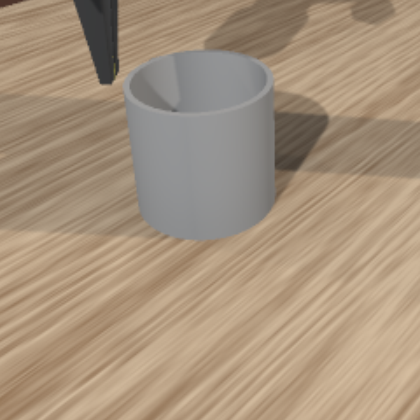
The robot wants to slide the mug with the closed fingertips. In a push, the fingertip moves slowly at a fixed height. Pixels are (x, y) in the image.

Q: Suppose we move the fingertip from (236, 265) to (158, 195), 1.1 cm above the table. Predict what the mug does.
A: It slides, and turns clockwise by about 40° (seen from above).
